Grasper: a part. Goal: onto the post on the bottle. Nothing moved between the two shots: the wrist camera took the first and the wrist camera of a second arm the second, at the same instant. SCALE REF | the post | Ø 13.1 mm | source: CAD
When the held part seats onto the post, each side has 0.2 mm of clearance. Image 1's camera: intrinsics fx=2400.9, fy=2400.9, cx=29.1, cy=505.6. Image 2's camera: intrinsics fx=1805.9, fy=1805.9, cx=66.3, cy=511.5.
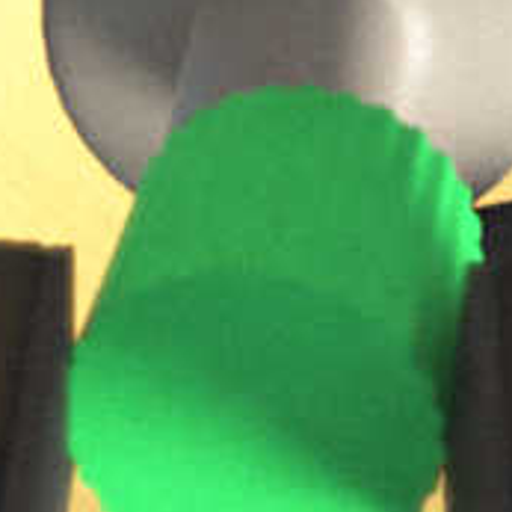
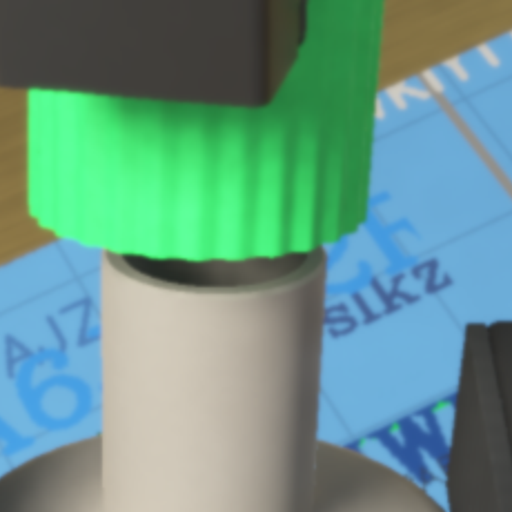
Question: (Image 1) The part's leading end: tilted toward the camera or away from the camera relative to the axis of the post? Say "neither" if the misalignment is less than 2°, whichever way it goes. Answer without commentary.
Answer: neither

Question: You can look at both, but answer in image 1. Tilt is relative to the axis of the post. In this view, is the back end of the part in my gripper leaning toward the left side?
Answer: Yes

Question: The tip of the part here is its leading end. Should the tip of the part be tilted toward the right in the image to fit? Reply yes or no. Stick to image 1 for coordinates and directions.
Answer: no

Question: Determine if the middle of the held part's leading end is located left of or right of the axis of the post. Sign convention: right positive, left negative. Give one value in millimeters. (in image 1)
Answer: 2.1

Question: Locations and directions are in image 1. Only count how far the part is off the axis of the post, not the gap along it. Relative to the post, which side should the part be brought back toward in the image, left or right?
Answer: Left

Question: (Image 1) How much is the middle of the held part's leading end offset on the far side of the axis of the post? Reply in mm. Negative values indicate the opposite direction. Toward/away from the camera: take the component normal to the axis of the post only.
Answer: 0.3
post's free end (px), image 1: (272, 197)
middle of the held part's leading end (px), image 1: (304, 241)
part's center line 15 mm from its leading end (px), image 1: (258, 401)
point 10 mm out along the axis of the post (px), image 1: (255, 297)
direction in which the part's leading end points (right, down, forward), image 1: [0.24, -0.61, 0.76]
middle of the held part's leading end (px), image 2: (197, 206)
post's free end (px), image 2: (214, 250)
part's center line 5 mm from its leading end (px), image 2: (200, 117)
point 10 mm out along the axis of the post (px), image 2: (218, 79)
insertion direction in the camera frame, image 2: [0.02, 0.86, 0.50]
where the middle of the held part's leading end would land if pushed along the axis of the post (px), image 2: (196, 262)
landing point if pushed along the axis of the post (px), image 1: (308, 208)
